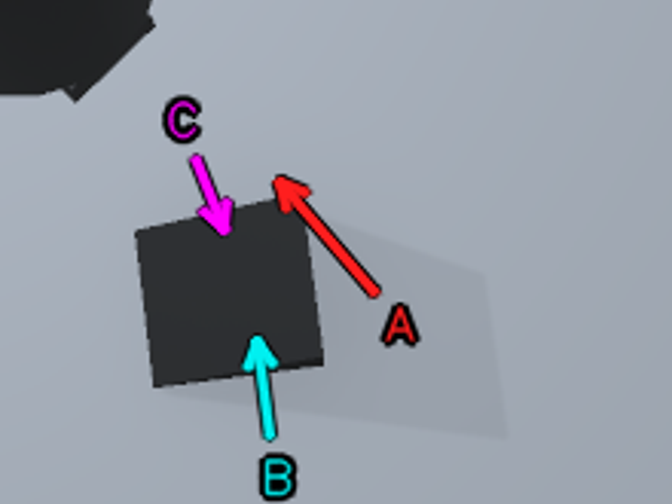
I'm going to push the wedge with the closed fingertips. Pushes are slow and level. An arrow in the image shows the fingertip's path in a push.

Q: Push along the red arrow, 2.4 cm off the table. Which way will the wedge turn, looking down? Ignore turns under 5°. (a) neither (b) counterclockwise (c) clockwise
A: b
